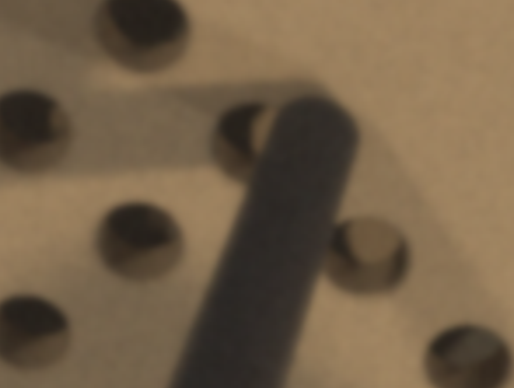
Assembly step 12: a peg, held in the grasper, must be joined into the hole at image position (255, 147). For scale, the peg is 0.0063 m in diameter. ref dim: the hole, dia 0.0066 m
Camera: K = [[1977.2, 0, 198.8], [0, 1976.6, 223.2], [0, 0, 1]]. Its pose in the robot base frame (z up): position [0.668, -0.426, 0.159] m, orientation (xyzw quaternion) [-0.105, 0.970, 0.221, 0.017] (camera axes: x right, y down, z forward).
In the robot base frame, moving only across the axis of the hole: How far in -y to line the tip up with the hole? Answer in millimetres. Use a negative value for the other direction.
-2.9

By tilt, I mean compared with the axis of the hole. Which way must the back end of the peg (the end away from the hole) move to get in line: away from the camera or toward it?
Toward it

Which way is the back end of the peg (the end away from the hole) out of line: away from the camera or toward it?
Away from the camera

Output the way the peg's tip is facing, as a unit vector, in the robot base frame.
[-0.12, -0.13, -0.99]

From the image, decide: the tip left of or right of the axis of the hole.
Right

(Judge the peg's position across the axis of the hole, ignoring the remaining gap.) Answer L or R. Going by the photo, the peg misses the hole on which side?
R

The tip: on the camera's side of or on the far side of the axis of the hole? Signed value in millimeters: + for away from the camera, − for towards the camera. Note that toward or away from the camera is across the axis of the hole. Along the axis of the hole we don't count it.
-2.4

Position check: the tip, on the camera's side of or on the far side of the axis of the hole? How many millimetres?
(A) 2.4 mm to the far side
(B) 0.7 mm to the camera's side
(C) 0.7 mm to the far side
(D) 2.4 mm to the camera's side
D

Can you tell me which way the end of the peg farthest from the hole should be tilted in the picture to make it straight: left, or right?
Right

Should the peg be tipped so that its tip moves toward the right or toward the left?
Its tip should move toward the left.

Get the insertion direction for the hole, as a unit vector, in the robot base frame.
[0.00, 0.00, -1.00]

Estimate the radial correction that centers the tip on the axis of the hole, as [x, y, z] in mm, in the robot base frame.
[3.8, 2.9, 0.0]
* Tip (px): [315, 135]
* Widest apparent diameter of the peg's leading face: 90 px
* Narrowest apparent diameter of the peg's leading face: 78 px
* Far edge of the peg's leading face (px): [311, 174]
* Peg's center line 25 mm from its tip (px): [246, 331]
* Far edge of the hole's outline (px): [251, 188]
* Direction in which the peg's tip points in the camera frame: [0.21, -0.51, 0.84]
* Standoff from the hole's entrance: 2.5 mm
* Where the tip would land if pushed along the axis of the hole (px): [316, 122]
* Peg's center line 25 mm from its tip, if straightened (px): [304, 299]
